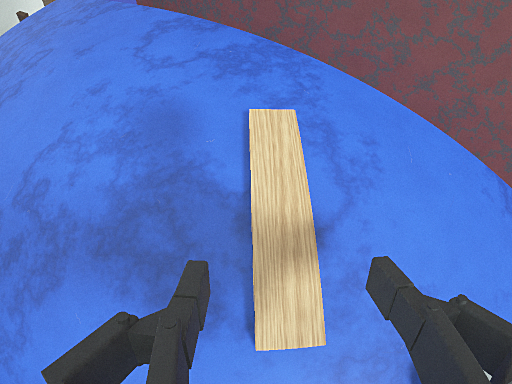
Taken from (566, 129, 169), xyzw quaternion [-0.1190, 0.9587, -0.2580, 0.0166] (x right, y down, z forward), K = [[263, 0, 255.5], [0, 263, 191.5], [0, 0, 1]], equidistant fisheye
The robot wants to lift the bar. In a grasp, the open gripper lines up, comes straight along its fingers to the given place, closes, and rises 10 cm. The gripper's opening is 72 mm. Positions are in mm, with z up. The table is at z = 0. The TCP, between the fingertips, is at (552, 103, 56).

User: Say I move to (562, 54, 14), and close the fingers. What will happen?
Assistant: It's held firmly, and lifts cleanly.

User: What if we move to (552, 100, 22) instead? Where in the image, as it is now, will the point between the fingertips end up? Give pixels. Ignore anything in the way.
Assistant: (284, 284)

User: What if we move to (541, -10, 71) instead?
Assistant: (342, 91)

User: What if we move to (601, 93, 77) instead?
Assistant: (184, 212)
